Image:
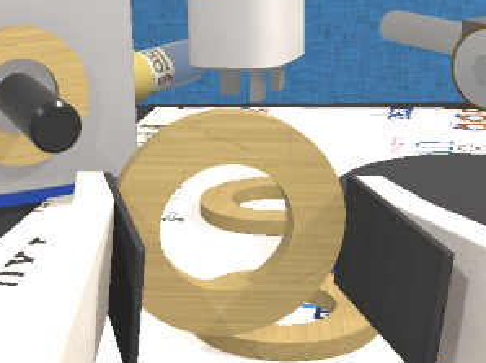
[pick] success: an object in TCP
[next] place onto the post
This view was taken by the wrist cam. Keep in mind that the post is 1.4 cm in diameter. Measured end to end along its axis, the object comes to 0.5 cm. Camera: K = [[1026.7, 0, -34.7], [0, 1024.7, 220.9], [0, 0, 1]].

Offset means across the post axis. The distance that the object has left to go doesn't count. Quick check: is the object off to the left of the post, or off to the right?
It's off to the right.
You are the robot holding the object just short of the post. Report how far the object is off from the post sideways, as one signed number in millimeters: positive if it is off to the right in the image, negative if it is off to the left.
+9 mm
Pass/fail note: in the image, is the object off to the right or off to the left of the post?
Off to the right
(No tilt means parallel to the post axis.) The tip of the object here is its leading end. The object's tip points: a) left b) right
b
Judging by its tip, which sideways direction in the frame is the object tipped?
Right
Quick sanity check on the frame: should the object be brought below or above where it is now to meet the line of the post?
Below
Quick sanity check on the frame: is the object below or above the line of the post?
Above
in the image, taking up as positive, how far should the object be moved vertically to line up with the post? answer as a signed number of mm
-1 mm
